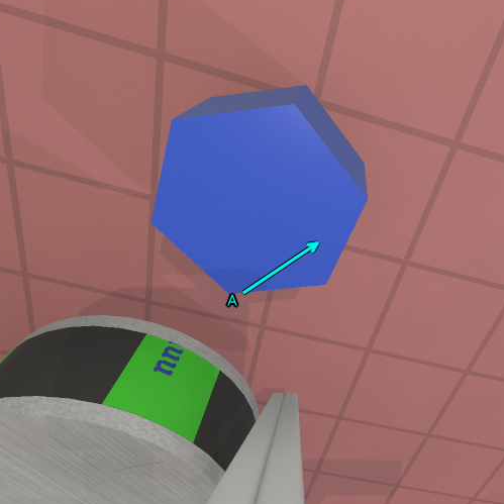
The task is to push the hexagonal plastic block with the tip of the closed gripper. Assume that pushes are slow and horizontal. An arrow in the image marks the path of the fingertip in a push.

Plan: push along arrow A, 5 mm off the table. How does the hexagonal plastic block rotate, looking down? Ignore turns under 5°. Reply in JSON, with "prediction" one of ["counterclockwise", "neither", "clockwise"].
{"prediction": "counterclockwise"}
